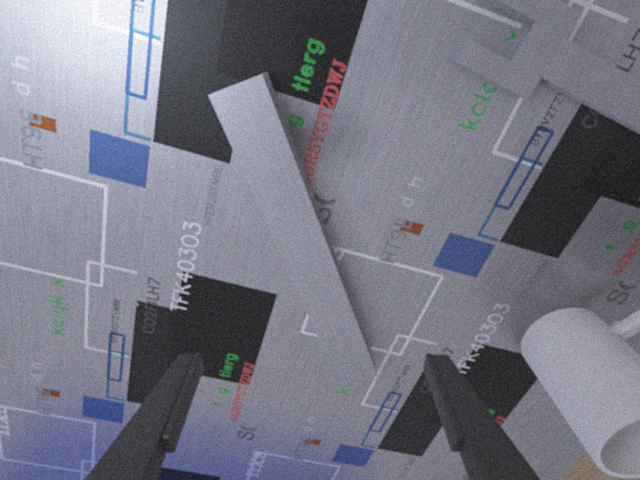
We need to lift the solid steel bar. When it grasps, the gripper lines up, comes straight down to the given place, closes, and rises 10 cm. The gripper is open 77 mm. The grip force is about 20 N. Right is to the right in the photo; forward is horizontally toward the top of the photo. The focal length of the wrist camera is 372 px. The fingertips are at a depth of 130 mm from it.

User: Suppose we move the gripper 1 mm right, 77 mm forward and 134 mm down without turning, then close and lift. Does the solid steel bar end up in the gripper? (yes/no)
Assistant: no

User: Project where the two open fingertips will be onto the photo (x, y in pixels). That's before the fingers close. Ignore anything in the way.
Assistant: [248, 86] and [382, 88]

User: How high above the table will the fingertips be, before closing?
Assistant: 13 mm
